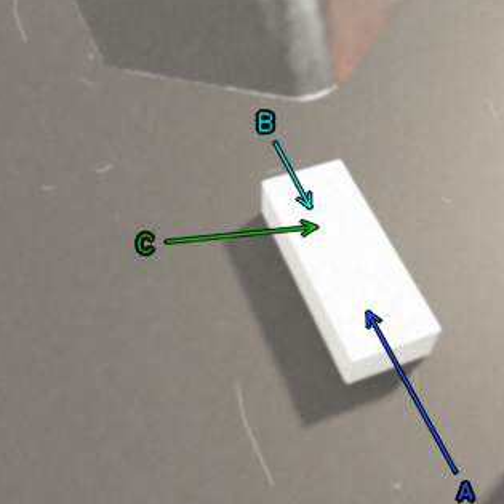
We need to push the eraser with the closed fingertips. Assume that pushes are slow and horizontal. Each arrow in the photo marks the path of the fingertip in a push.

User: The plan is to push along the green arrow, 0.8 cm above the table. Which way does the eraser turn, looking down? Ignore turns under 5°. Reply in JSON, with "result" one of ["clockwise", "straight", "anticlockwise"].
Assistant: {"result": "clockwise"}
